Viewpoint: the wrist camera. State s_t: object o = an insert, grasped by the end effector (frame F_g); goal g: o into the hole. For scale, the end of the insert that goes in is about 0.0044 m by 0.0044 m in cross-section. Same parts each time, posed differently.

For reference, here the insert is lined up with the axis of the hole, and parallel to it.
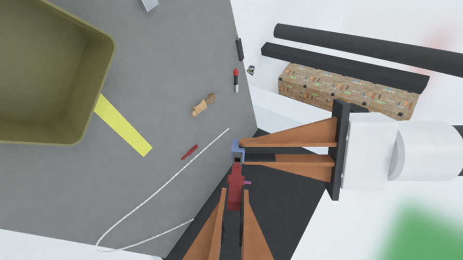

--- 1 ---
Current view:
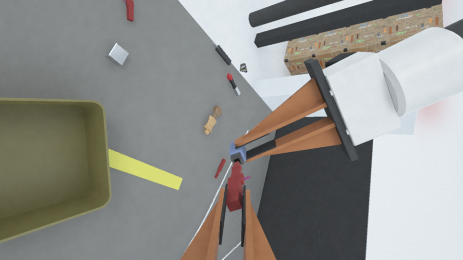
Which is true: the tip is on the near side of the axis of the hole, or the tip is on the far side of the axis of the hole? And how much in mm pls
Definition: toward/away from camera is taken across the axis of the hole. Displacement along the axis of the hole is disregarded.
Far side, 0.2 mm

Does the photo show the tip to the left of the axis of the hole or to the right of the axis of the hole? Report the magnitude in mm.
Right, 0.1 mm

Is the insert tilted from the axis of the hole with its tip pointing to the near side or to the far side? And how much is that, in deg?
0°

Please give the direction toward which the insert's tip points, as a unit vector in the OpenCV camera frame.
[0.06, -0.34, 0.94]

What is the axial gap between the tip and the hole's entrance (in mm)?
3.7 mm

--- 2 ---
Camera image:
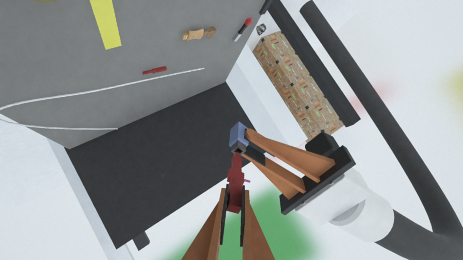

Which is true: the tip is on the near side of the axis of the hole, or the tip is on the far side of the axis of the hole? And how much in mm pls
Far side, 1.2 mm

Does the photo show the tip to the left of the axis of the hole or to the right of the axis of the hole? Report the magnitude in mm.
Left, 0.9 mm

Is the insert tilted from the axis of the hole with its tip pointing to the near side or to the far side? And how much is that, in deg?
Far side, 1°

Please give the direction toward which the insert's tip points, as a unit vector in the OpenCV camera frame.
[0.06, -0.55, 0.84]

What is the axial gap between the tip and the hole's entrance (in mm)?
2.2 mm

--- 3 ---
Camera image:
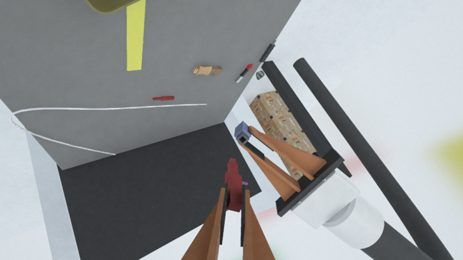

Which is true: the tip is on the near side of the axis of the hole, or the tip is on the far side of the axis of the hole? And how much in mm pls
Far side, 7.5 mm

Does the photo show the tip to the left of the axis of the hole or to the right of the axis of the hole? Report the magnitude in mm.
Left, 7.4 mm

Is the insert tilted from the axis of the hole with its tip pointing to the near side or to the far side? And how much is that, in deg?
Near side, 4°

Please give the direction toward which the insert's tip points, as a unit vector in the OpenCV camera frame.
[-0.03, -0.41, 0.91]

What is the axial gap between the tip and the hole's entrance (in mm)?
27.1 mm

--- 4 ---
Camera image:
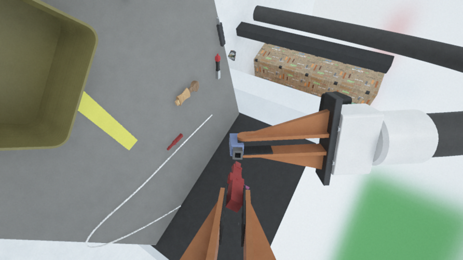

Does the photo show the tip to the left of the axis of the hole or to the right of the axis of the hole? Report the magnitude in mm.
Left, 1.7 mm

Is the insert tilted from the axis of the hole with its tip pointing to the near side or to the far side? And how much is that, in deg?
Far side, 6°

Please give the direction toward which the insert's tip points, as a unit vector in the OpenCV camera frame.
[0.06, -0.34, 0.94]

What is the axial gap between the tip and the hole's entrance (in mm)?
13.0 mm

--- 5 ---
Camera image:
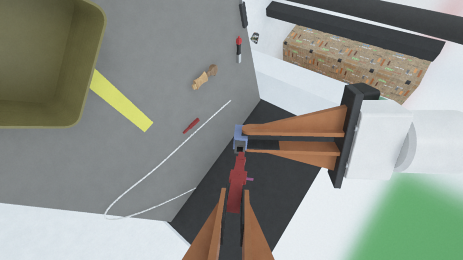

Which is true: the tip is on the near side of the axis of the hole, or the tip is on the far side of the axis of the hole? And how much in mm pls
Far side, 0.1 mm

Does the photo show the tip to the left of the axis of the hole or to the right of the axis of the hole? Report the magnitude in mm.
Right, 1.6 mm

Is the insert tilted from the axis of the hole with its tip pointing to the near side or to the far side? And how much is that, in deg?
Near side, 6°

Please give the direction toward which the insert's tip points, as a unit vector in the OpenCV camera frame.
[0.14, -0.56, 0.82]

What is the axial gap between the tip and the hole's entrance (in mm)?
5.6 mm

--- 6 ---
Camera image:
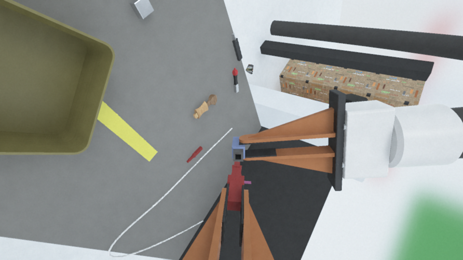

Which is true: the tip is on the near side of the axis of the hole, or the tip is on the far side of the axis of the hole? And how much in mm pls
Far side, 1.1 mm

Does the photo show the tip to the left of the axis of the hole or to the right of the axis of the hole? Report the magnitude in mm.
Left, 0.5 mm

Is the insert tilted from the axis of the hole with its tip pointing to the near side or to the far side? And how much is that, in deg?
0°

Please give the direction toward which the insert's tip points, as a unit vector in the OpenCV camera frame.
[0.06, -0.34, 0.94]

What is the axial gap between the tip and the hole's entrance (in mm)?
9.9 mm

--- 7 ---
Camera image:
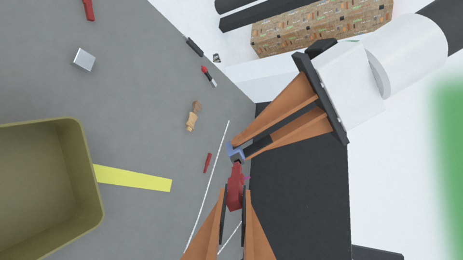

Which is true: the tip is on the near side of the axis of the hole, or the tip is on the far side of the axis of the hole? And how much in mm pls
Near side, 0.9 mm

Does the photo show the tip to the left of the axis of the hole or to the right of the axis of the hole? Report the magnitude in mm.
Left, 0.7 mm

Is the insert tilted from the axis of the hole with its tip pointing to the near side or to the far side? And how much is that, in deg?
Far side, 5°

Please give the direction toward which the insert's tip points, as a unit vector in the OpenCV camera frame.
[0.06, -0.34, 0.94]

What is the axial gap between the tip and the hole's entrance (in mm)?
3.8 mm
